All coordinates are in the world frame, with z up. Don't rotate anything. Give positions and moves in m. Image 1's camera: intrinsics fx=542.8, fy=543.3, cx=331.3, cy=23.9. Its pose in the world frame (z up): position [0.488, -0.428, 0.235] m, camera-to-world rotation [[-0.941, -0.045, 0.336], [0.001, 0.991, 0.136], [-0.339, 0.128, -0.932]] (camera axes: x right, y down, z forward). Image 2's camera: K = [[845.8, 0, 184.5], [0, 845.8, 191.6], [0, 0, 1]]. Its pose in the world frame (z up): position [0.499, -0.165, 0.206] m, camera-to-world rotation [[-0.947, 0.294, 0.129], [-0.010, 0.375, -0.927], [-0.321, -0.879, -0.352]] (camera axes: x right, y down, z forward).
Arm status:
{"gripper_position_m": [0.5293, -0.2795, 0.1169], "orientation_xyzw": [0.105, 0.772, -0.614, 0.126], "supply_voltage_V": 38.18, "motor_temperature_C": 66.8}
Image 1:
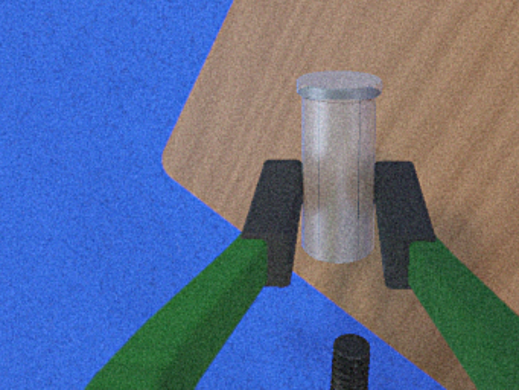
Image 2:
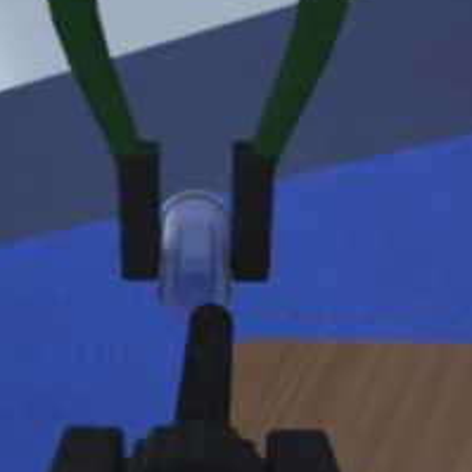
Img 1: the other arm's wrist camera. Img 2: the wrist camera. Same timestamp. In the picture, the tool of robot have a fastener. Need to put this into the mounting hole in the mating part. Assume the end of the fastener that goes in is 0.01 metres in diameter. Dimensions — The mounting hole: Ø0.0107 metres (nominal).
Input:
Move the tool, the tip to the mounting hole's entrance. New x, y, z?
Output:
[0.5345, -0.3039, 0.1127]
